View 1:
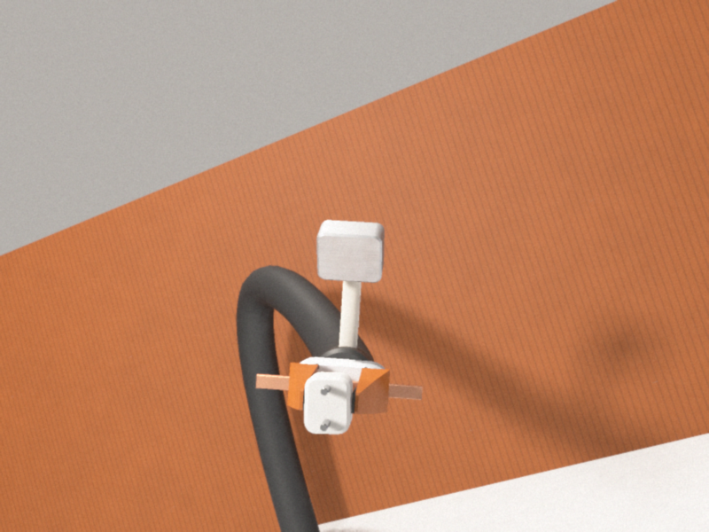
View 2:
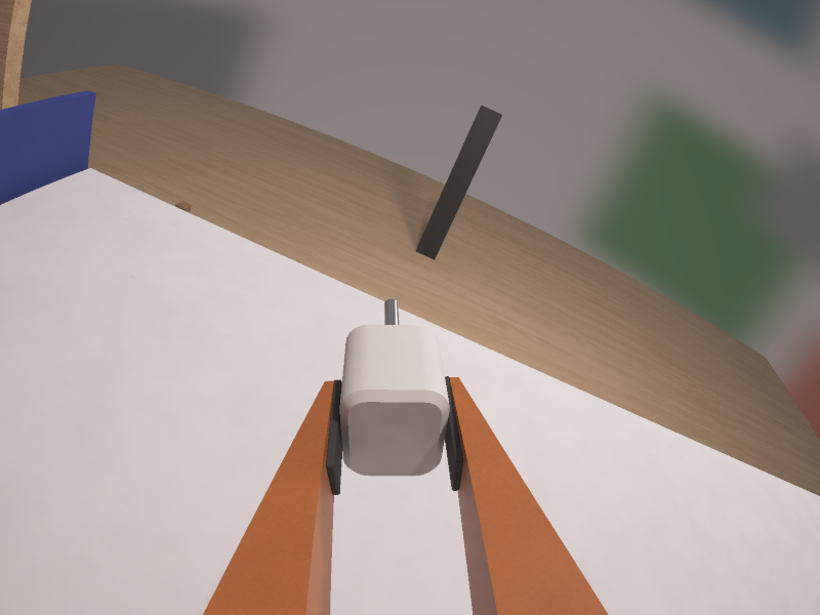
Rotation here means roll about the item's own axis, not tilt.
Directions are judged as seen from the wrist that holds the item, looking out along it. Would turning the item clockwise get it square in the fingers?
no
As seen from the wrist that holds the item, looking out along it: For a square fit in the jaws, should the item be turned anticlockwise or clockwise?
anticlockwise
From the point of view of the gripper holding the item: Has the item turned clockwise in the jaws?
yes
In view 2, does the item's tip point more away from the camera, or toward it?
away
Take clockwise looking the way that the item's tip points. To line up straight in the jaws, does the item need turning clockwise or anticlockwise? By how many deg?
3° anticlockwise
